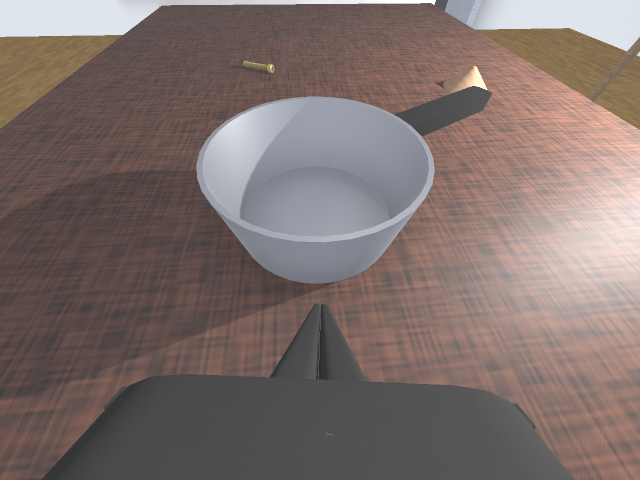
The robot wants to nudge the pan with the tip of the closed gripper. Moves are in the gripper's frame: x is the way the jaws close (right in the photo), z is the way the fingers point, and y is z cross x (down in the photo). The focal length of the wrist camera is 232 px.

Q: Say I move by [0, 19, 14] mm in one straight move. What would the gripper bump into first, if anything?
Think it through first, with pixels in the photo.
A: Path of the gripper's tip: [320, 319] to [319, 333]
Height above the table: 58 mm to 34 mm
Nothing is in the way.
Answer: Nothing
